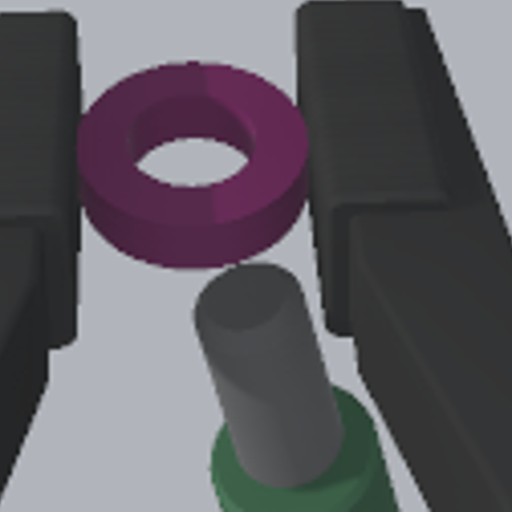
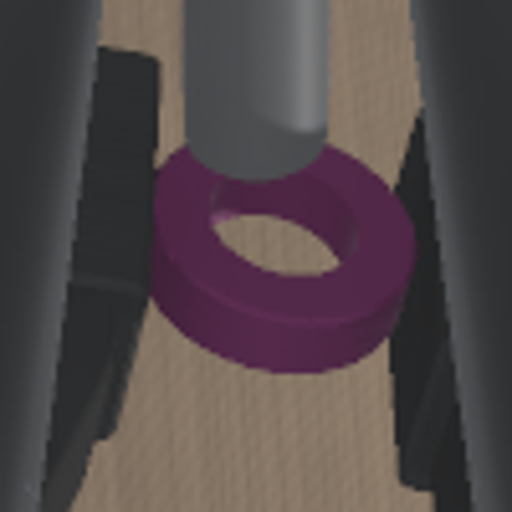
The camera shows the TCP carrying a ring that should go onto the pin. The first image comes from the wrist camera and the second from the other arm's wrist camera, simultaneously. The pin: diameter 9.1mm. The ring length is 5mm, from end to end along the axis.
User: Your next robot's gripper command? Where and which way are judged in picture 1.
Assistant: Swing the ring's tail end 12° left and 3° away from the camera, pivoting on its leading end. Shift the ring 1.3 mm right and 3.5 mm toward the camera. Then push it straight on.
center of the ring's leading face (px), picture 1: (193, 183)
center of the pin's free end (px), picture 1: (245, 295)
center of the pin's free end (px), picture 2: (256, 145)
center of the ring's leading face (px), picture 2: (284, 218)
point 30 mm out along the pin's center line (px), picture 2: (256, 483)
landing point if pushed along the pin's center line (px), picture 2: (284, 111)
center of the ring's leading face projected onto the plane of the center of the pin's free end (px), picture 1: (220, 269)
